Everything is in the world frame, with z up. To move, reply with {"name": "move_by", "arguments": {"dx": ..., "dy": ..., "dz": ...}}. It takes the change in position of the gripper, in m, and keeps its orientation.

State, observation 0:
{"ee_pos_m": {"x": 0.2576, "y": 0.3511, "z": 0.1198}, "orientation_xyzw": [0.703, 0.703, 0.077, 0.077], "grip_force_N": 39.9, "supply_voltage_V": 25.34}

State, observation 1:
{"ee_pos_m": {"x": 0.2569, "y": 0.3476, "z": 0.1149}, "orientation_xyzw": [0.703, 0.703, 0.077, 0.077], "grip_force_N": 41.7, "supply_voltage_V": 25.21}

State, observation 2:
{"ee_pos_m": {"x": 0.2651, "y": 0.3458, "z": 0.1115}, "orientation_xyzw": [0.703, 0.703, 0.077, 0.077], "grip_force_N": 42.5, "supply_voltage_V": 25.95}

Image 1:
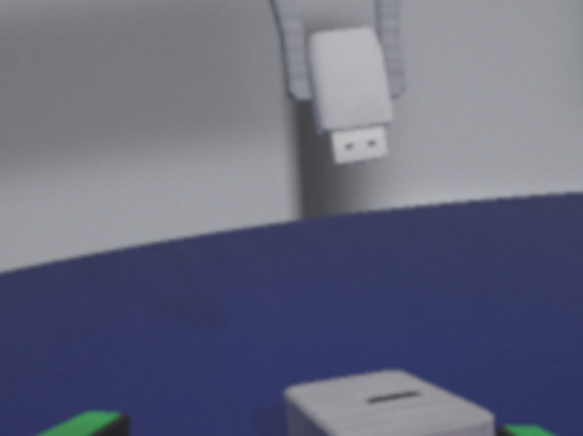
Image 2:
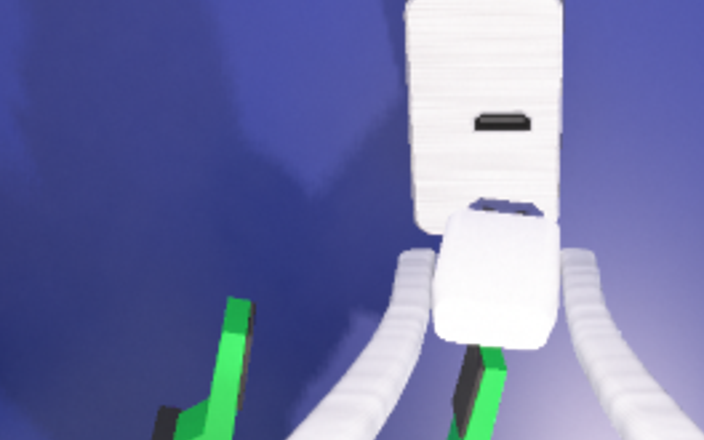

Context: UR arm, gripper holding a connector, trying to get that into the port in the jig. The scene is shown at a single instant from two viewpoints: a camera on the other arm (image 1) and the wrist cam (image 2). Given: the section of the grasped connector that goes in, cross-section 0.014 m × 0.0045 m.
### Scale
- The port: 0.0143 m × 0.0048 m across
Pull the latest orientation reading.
[0.703, 0.703, 0.077, 0.077]
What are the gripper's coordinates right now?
{"x": 0.2651, "y": 0.3458, "z": 0.1115}
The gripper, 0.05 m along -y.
{"name": "move_by", "arguments": {"dx": 0.0000, "dy": -0.0500, "dz": 0.0000}}
